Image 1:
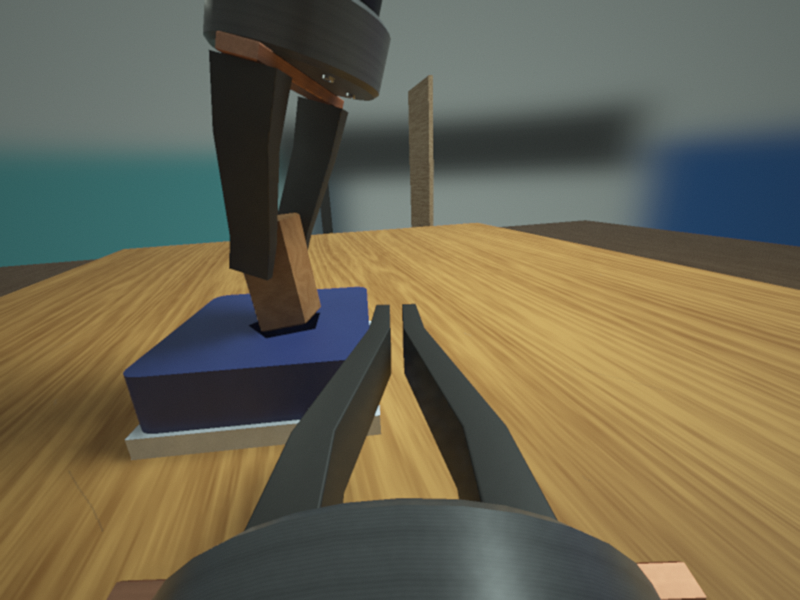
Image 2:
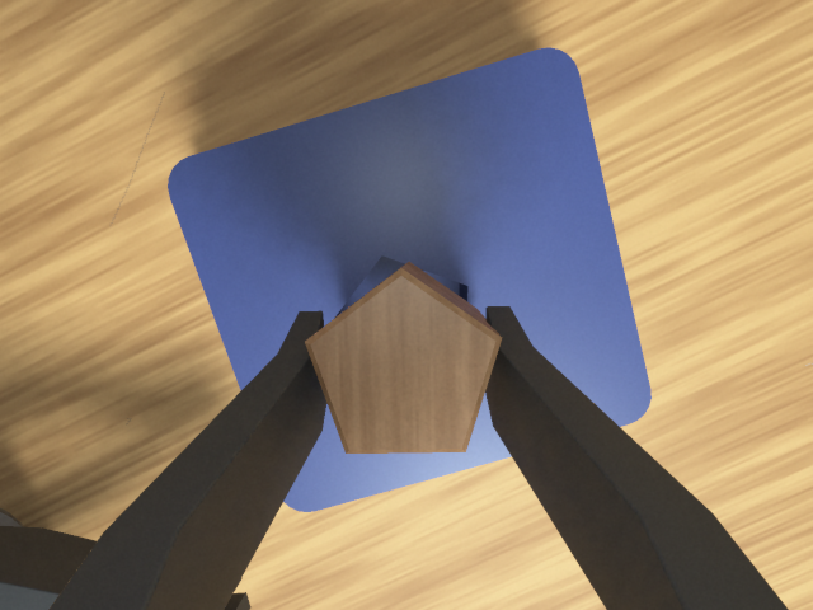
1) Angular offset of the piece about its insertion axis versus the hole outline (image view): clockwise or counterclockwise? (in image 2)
clockwise
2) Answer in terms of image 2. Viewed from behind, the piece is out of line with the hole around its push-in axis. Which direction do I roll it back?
Counterclockwise
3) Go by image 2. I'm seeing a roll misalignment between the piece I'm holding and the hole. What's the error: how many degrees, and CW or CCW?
15.0° CW
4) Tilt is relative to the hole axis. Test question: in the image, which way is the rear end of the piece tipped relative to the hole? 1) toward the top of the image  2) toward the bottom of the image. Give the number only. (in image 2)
1
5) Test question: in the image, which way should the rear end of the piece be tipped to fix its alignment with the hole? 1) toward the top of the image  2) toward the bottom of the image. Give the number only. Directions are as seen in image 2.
2
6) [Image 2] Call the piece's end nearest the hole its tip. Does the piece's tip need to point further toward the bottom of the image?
No
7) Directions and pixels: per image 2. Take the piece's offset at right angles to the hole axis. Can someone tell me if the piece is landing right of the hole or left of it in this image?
It's landing right of it.
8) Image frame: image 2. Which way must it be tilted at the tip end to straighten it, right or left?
left
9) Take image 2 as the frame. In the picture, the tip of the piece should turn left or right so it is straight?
left
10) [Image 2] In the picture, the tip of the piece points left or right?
right
